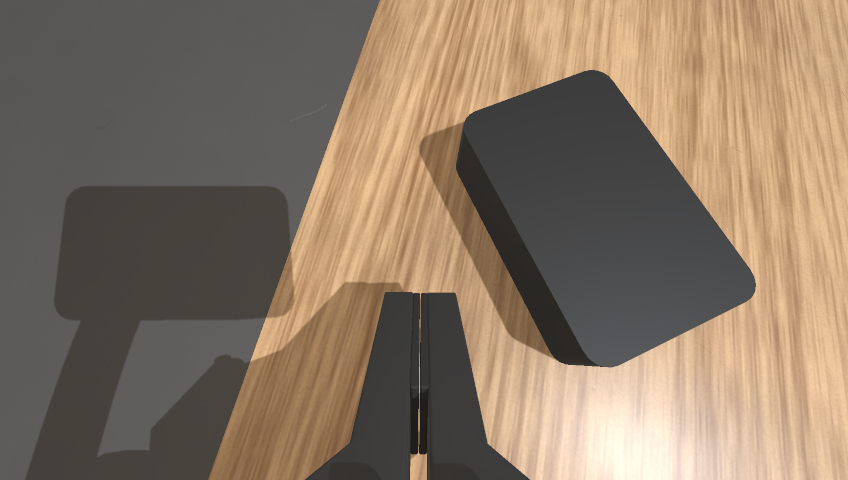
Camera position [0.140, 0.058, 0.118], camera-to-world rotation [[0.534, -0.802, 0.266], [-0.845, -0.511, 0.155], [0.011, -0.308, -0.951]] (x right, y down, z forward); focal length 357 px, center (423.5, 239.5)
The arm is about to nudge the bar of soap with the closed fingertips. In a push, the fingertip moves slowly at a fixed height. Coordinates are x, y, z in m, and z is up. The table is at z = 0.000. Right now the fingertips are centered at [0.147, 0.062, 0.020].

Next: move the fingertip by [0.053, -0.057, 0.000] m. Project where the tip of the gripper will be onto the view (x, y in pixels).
[691, 270]

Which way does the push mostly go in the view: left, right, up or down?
right

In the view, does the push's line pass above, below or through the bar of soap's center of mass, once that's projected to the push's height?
Below it

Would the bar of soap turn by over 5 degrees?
Yes.

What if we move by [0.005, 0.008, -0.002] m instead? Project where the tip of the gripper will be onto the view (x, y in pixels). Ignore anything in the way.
[405, 292]

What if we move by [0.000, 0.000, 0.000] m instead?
[419, 324]

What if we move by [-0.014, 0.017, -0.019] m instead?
[351, 338]

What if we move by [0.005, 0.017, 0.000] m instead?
[377, 276]
